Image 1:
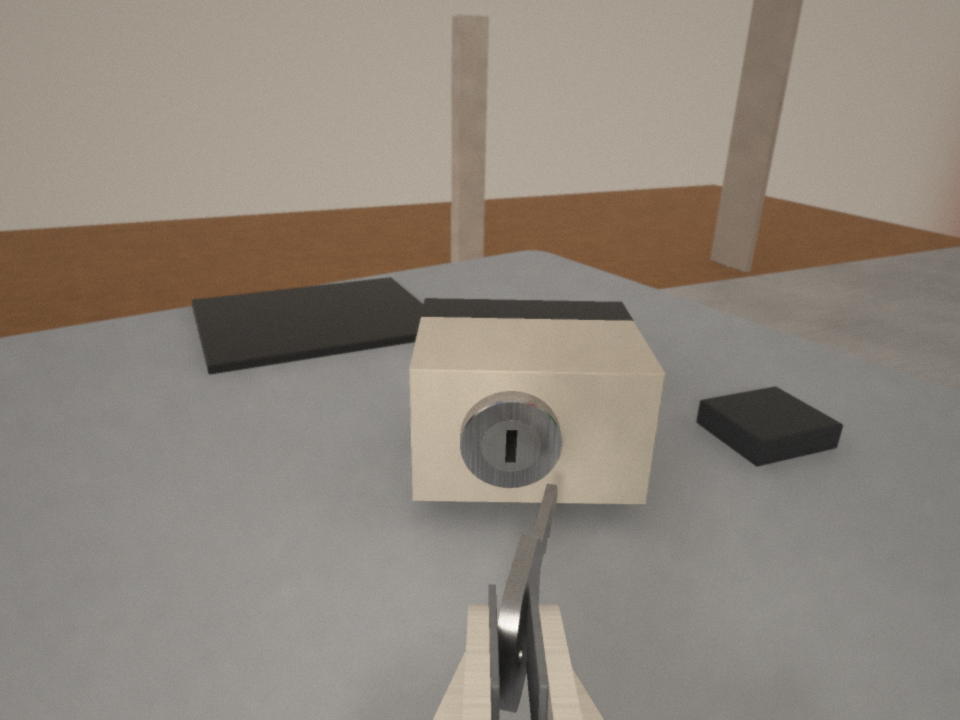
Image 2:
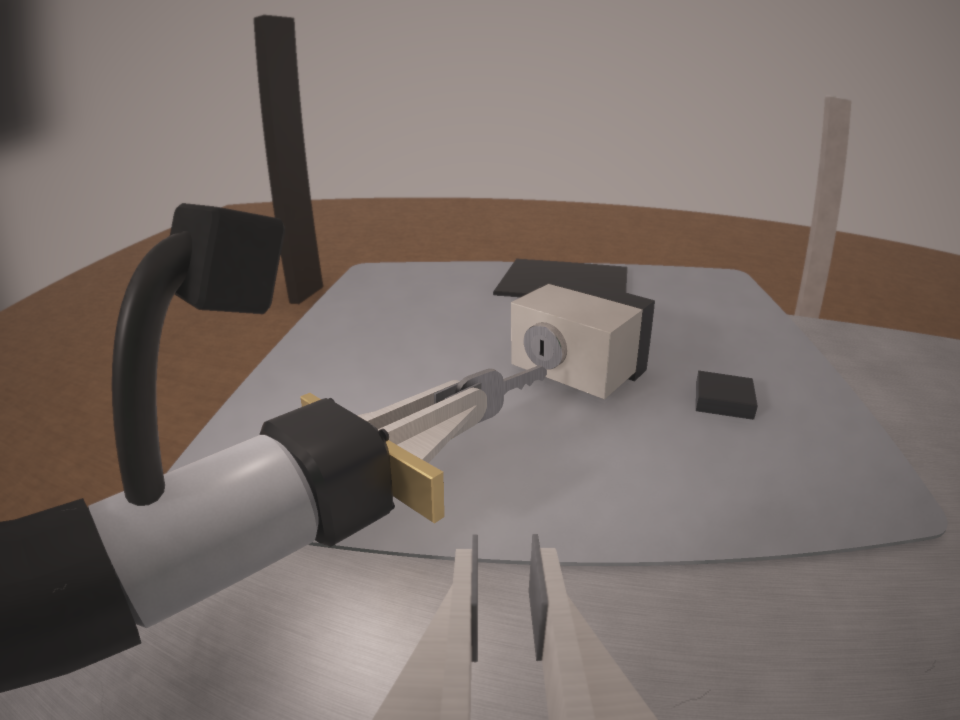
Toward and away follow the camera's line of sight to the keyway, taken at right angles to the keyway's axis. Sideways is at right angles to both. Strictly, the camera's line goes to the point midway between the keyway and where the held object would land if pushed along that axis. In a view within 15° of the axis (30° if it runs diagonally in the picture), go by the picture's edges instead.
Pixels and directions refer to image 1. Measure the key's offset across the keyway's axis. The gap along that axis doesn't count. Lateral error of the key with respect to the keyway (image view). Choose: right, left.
Right

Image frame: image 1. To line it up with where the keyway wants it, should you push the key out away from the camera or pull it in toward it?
Pull in

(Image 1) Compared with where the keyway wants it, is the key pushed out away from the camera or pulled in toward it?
Pushed out

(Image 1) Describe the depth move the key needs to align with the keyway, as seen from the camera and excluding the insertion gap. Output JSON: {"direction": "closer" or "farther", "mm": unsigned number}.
{"direction": "closer", "mm": 7.9}

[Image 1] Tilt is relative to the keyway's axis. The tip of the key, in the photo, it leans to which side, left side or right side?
right

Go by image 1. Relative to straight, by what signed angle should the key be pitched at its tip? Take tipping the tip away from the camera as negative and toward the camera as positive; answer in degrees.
+3°
